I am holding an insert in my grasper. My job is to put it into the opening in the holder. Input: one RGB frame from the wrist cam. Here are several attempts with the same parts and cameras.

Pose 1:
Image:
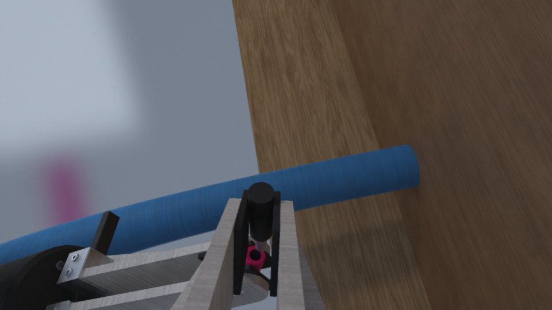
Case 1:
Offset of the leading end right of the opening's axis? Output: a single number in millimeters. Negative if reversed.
1.1
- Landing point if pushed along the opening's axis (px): [257, 255]
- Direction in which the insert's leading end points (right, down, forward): [-0.03, 0.66, 0.75]

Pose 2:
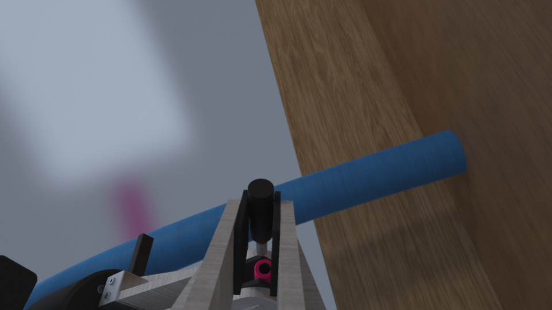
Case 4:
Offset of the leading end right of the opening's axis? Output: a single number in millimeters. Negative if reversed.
-1.2
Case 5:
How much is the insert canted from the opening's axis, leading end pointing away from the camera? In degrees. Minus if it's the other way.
-6
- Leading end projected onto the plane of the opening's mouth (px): [261, 266]
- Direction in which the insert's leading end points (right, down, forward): [-0.02, 0.74, 0.67]

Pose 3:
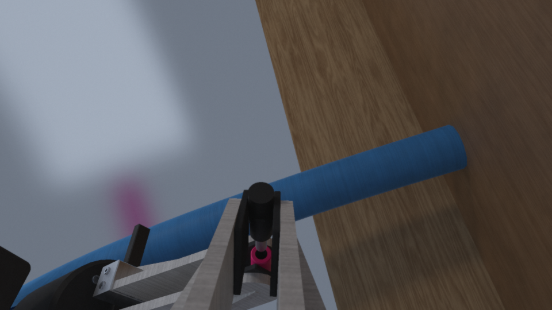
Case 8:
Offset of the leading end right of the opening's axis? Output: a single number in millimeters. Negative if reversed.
0.0
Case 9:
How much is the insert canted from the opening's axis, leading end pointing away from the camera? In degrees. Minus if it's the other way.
0
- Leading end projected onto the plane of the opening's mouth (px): [261, 253]
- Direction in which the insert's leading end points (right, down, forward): [-0.03, 0.66, 0.75]

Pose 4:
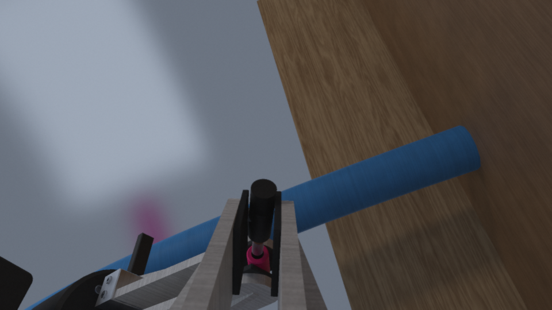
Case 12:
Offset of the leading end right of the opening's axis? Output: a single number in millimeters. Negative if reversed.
0.0
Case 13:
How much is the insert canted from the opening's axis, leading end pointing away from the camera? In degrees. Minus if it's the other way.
-3
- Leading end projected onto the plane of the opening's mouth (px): [257, 253]
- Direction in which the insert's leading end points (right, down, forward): [-0.09, 0.73, 0.67]

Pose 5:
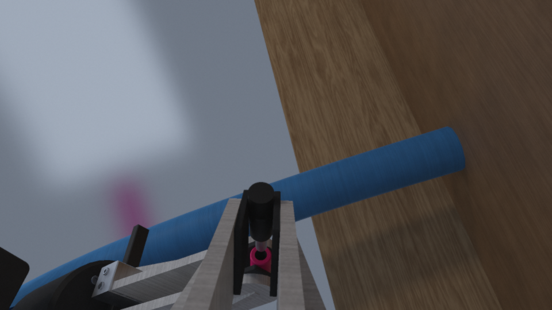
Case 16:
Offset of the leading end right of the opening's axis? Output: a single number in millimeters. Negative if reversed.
0.2
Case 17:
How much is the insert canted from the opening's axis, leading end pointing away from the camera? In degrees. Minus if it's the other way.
0
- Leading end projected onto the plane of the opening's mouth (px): [261, 254]
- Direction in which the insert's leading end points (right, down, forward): [-0.03, 0.66, 0.75]

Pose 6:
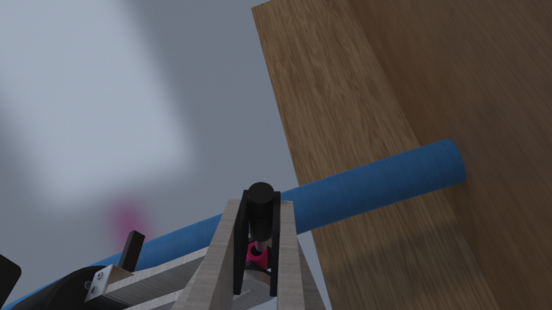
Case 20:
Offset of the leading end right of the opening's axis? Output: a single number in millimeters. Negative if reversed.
1.8
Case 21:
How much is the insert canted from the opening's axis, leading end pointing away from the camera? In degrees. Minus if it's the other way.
3
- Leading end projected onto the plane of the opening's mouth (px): [261, 249]
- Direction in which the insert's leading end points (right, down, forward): [-0.03, 0.66, 0.75]

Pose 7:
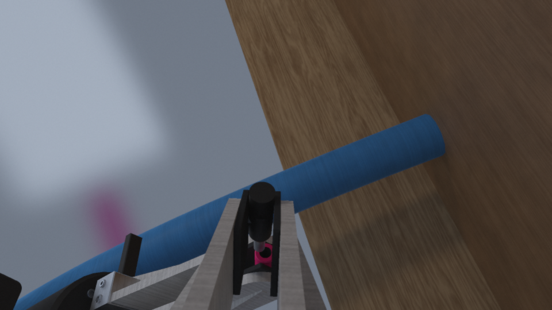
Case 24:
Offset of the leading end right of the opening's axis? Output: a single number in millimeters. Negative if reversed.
-2.4
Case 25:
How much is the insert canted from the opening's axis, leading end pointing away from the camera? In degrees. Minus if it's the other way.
0
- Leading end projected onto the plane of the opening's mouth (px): [259, 253]
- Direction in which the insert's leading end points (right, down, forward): [-0.06, 0.67, 0.74]
